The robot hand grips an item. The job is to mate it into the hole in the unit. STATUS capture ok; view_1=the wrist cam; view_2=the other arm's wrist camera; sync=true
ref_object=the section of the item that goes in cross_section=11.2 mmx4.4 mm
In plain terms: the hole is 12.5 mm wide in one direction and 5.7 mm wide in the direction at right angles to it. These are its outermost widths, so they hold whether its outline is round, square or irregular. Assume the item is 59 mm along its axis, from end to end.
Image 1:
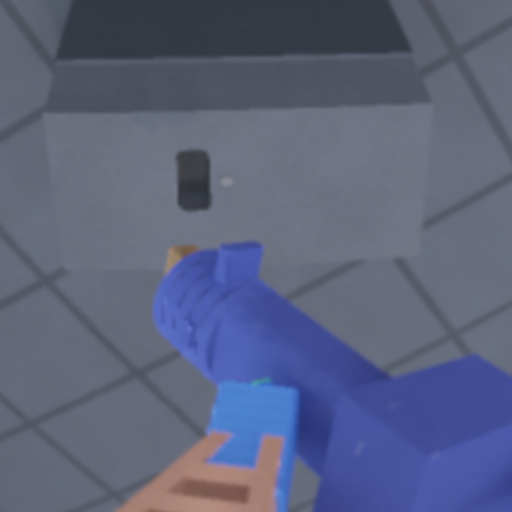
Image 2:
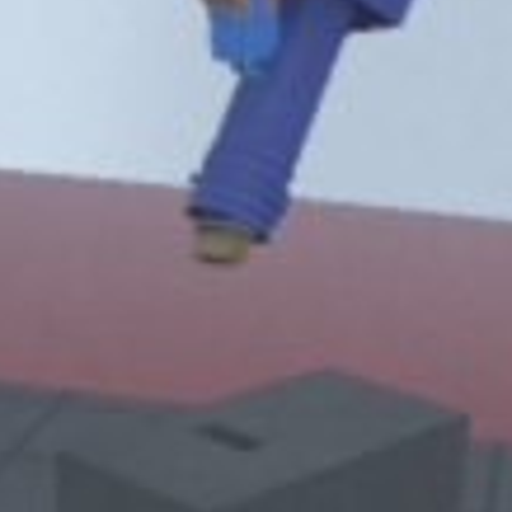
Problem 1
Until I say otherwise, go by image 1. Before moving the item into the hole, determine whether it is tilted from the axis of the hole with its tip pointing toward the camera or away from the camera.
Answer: Away
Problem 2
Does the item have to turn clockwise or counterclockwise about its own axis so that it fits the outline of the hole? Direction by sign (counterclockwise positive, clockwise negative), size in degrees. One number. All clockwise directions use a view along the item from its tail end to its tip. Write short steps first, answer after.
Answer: Across its tip, its midline runs from [171, 310] to [182, 245]
Matched to the hole, that would run from [179, 307] to [173, 247]
So it's rolled about 16° clockwise
=> 16
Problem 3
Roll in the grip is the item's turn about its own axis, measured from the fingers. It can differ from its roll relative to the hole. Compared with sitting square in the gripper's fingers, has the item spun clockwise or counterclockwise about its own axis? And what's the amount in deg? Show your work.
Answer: Across its tip, its midline runs from [171, 310] to [182, 245]
Square in the fingers, that would run from [177, 308] to [175, 246]
So it's rolled about 12° clockwise
=> Clockwise, 12 deg
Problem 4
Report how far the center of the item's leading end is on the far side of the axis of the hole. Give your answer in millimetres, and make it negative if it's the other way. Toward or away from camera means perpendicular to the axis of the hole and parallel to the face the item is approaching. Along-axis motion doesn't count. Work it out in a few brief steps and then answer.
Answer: Image 1: tip at [176, 278], hole at [193, 181]
Image 2: tip at [213, 259], hole at [228, 437]
Let g be the gap along the axis, d the offset away from image 1's camera, and s the offset to the right in image 1
s ≈ -2.8 mm
In image 1 it looks 14.1 mm out along the axis: 0.55 g + 0.84 d + 0.01 s = 14.1
In image 2 it looks 27.5 mm out along the axis: 0.93 g - 0.26 d + 0.25 s = 27.5
Solving: g = 29.6 mm, d = -2.6 mm
=> -2.6
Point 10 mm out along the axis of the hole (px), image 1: [194, 214]
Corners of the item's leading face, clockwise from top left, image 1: [169, 246], [194, 244], [183, 308], [159, 311]
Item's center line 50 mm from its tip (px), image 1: [415, 472]
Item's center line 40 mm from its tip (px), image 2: [301, 34]
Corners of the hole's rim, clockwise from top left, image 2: [188, 430], [213, 422], [268, 444], [244, 452]
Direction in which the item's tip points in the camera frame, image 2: [-0.32, 0.93, -0.20]
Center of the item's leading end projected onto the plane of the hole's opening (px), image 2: [205, 436]
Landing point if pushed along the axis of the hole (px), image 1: [177, 168]
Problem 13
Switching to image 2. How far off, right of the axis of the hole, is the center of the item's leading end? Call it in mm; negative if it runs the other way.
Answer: -3.7
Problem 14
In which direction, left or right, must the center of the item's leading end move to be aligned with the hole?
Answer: Right
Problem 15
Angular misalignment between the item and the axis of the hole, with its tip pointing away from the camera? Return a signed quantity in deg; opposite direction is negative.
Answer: -27
